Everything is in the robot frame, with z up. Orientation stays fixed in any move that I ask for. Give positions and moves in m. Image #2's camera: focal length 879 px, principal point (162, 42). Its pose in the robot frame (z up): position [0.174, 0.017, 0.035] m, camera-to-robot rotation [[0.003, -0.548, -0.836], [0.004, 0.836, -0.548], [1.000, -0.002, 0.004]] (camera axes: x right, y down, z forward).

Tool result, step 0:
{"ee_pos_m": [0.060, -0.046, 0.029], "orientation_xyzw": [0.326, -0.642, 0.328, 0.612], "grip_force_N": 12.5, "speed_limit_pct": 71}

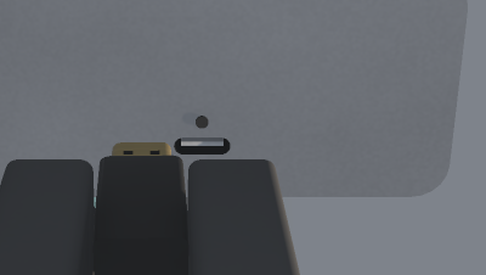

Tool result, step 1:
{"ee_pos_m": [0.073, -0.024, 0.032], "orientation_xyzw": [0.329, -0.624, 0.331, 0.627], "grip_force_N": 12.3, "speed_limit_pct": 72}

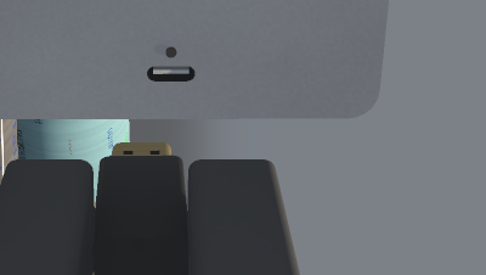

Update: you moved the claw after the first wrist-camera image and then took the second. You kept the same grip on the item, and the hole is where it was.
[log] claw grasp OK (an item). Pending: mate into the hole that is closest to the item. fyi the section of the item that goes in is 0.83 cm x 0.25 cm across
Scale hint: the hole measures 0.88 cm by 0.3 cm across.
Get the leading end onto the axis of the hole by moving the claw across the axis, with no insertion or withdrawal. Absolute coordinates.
[0.069, -0.021, 0.037]

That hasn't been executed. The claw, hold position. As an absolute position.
[0.073, -0.024, 0.032]

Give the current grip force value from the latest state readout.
12.3 N

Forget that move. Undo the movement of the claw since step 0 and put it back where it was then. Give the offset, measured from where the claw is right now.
[-0.013, -0.022, -0.003]
